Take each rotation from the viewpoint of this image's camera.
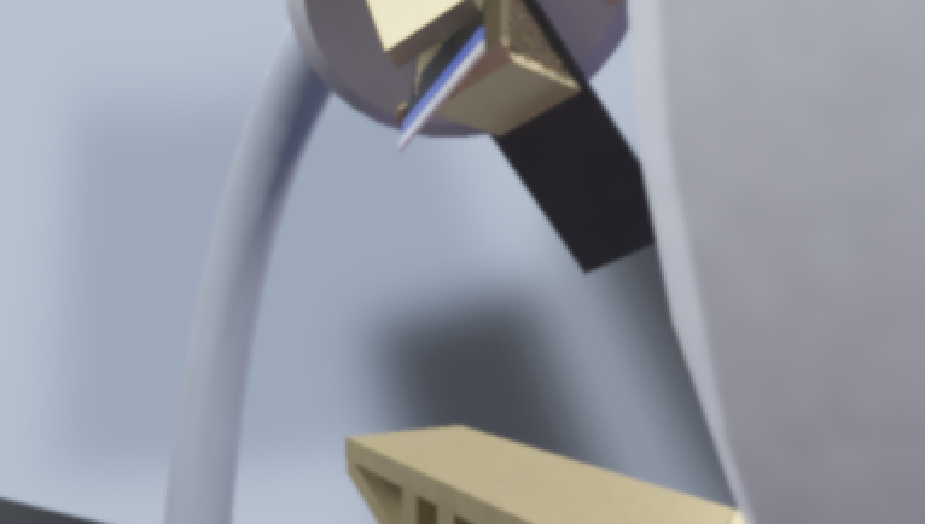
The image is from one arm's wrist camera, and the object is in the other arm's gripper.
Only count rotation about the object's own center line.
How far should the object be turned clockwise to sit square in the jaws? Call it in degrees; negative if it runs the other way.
20
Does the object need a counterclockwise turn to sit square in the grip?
no
